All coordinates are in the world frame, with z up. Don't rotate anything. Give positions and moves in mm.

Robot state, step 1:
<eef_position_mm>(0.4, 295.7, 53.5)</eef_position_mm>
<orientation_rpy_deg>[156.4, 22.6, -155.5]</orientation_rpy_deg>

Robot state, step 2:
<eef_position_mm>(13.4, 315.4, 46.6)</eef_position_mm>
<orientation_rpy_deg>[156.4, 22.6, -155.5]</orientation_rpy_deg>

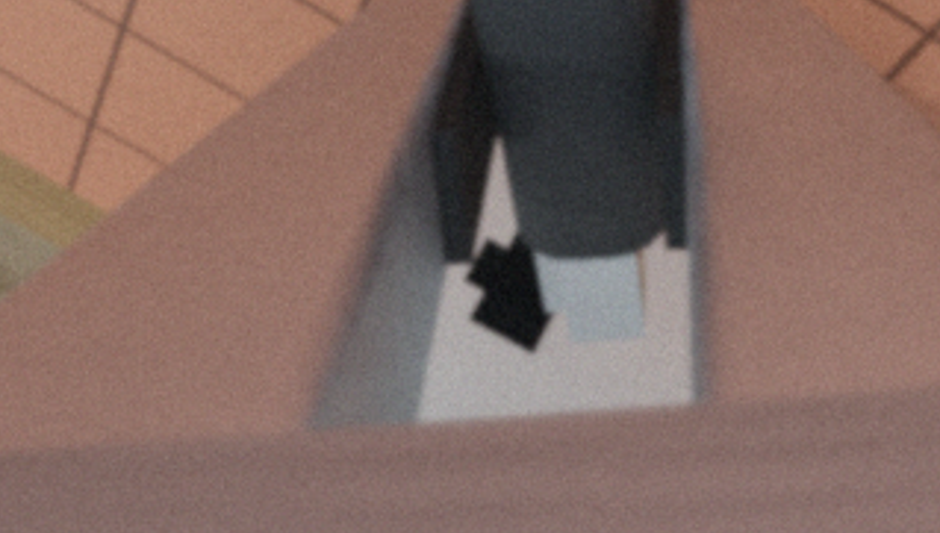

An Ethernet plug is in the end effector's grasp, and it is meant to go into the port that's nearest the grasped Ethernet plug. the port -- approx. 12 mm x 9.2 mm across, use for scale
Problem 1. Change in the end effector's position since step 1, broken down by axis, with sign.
(13.0, 19.7, -6.9)

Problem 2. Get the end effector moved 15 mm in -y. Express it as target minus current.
(0.0, -15.0, 0.0)
